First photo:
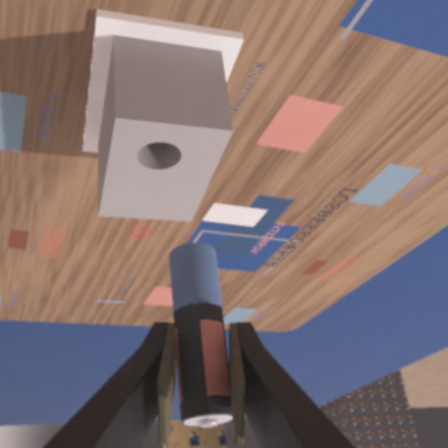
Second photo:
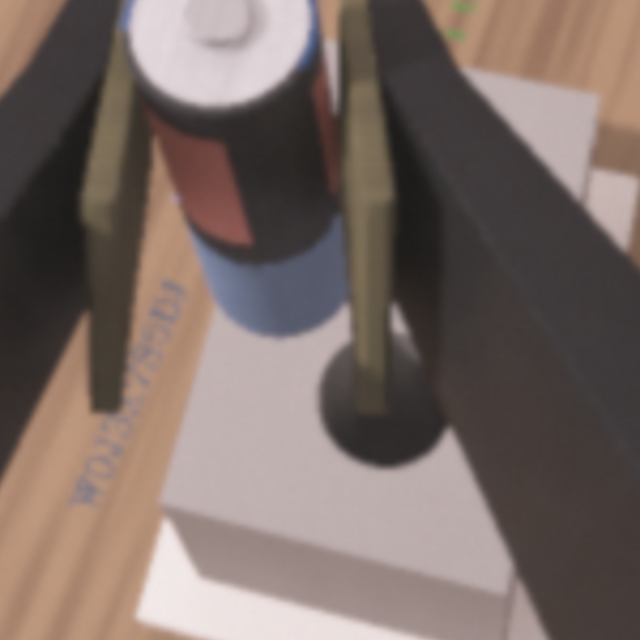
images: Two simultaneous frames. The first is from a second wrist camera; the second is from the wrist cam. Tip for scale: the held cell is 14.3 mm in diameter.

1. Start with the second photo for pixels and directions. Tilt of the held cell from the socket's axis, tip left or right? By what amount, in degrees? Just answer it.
0°
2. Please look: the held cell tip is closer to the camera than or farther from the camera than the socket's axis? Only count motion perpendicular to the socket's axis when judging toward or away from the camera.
Farther
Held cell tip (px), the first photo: [192, 253]
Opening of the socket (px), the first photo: [159, 156]
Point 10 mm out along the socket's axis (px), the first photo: [160, 181]
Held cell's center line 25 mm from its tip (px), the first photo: [199, 330]
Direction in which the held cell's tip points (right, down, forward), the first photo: [-0.10, -0.88, 0.46]
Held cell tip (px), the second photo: [282, 263]
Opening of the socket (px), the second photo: [385, 398]
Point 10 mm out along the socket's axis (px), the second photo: [381, 369]
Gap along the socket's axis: 36.0 mm
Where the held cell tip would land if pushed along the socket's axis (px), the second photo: [310, 383]
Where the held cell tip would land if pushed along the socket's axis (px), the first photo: [183, 158]
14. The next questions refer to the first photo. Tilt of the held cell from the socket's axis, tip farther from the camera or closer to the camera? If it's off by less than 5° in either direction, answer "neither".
neither
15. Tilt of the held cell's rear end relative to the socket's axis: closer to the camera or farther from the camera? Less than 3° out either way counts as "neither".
neither
